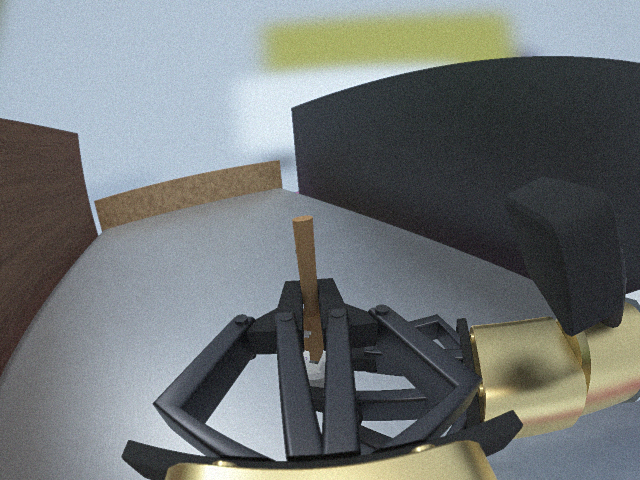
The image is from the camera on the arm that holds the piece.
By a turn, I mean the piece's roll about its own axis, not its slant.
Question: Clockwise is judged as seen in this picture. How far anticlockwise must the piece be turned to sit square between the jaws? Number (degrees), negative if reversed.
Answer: +22
